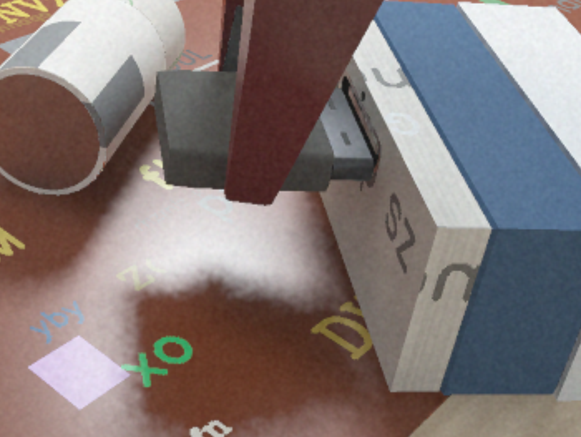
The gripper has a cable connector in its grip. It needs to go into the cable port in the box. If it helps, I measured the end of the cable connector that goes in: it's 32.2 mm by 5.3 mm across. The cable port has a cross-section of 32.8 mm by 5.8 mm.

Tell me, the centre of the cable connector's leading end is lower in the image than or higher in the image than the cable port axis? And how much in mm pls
Lower, 2.8 mm

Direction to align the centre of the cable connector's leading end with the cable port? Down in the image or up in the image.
Up

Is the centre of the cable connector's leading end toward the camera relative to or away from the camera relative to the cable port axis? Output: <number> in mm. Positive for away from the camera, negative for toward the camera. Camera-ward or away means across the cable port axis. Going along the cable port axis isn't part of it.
-3.6

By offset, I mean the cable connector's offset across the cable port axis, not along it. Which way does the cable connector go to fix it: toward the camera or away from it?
Away from the camera, 3.6 mm.

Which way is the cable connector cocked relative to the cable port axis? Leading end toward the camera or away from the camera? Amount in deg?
0°

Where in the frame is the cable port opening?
(358, 119)

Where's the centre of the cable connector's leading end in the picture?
(354, 132)

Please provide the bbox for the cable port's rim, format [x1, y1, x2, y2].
[341, 76, 379, 166]

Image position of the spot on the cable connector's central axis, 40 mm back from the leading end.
(168, 125)

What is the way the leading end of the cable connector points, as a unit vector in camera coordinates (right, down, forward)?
[0.99, 0.03, 0.16]

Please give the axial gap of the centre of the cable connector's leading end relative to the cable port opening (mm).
1.9 mm

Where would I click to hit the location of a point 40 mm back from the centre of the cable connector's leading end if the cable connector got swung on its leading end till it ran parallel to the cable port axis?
(168, 125)

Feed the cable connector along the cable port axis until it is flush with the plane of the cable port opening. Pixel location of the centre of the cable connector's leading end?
(363, 132)
